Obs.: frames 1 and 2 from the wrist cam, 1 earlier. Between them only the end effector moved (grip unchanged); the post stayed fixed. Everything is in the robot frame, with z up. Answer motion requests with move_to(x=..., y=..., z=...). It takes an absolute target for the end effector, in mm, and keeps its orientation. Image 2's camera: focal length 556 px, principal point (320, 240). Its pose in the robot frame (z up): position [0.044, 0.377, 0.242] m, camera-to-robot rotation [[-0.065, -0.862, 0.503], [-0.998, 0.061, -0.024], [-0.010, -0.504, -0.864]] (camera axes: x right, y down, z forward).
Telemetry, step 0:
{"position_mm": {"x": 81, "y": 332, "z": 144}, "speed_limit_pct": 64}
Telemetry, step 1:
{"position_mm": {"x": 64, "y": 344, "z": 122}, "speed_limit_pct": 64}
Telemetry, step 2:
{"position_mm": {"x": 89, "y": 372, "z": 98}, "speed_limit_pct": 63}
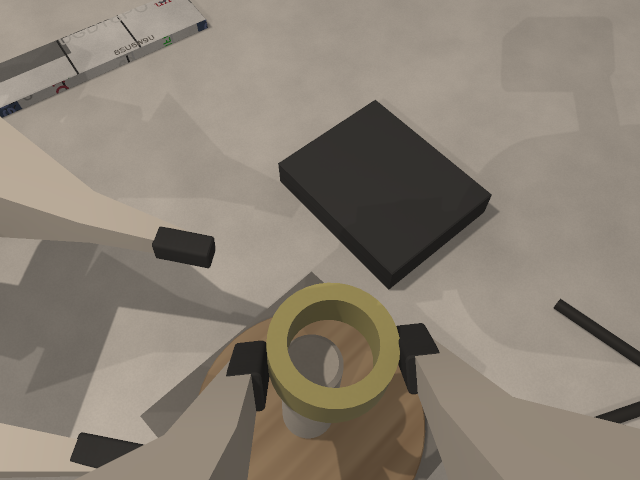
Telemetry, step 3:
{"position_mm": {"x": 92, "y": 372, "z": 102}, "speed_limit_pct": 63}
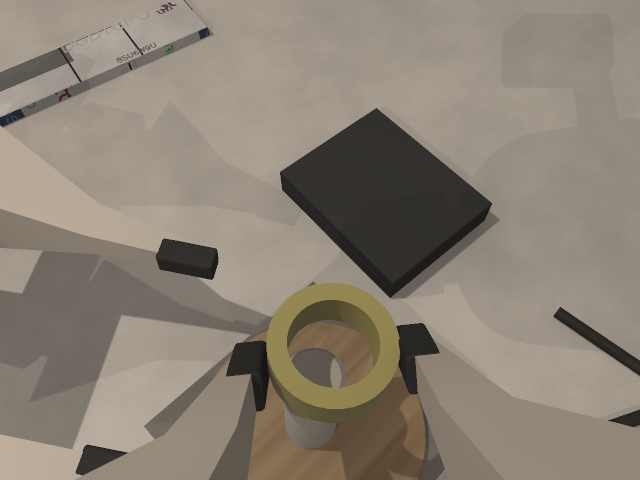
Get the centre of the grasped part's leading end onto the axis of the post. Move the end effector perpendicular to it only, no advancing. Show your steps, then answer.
Now at {"x": 92, "y": 372, "z": 102}
Move by {"x": -1, "y": 4, "z": 0}
x: 92 - 1 = 91
y: 372 + 4 = 376
z: 102 + 0 = 102
So: move_to(x=91, y=376, z=102)

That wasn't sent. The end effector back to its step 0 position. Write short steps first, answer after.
Now at {"x": 92, "y": 372, "z": 102}
Move by {"x": -11, "y": -40, "z": 42}
x: 92 - 11 = 81
y: 372 - 40 = 332
z: 102 + 42 = 144
So: move_to(x=81, y=332, z=144)

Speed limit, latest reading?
63%
